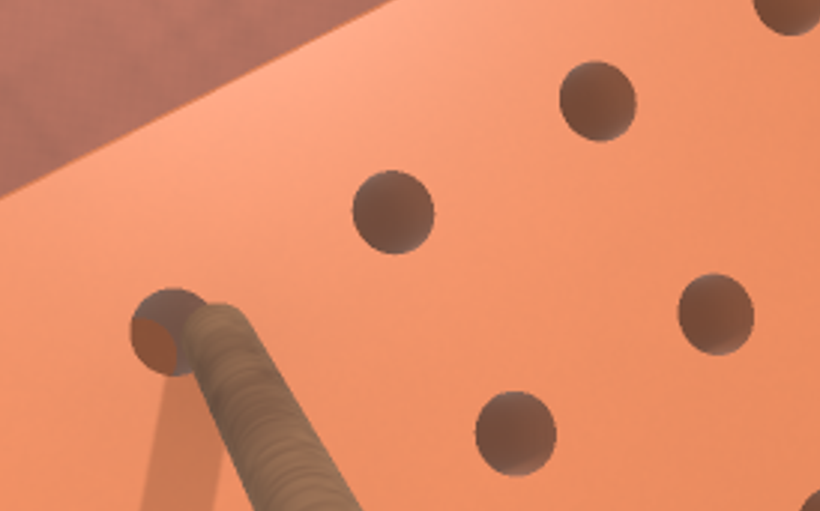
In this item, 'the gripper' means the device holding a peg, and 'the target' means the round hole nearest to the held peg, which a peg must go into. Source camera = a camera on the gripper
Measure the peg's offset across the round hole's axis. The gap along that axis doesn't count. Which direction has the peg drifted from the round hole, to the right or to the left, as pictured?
It has drifted to the right.

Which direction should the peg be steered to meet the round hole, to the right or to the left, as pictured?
It should be steered to the left.

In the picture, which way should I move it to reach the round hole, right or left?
left

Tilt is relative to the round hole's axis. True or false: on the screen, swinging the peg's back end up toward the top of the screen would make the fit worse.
False

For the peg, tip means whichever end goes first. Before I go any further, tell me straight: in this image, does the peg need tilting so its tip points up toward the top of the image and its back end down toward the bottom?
No
